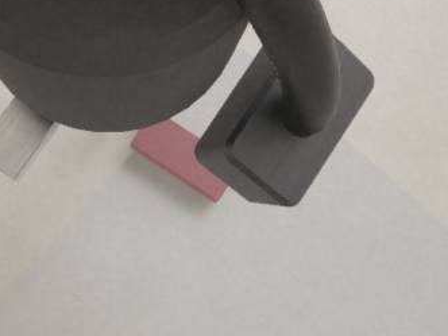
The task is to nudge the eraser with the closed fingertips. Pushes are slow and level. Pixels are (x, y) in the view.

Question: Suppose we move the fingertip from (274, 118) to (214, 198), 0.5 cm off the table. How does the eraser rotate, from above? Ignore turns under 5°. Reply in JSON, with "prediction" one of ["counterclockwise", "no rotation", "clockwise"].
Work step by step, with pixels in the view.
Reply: In the view, it goes mostly down.
The center of mass is at (184, 156).
The push's line passes right of the center of mass.
Pushing down, right of the center of mass, turns it clockwise.
Answer: {"prediction": "clockwise"}
